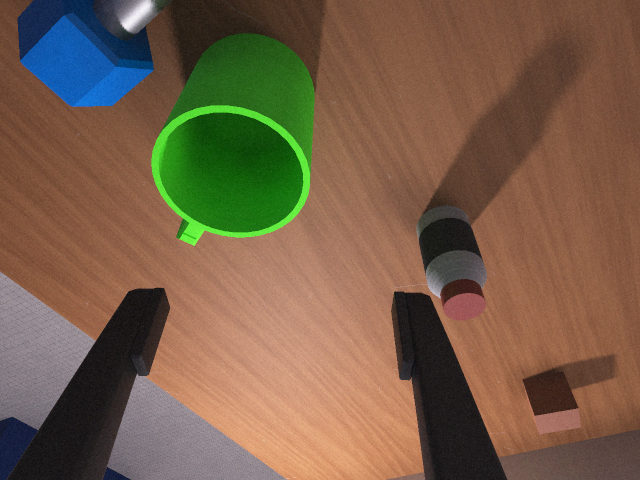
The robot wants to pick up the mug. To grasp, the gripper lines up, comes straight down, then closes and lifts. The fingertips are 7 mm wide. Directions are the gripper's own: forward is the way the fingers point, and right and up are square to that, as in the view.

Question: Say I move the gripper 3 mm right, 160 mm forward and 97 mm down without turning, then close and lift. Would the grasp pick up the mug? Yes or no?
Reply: No

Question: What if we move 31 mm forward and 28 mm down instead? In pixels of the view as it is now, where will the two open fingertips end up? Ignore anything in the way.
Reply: (209, 284) and (373, 286)

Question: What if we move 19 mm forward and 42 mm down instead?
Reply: (209, 338) and (372, 340)

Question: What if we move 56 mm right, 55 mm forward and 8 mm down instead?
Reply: (383, 189) and (544, 192)

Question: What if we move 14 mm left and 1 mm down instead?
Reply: (108, 298) and (331, 301)
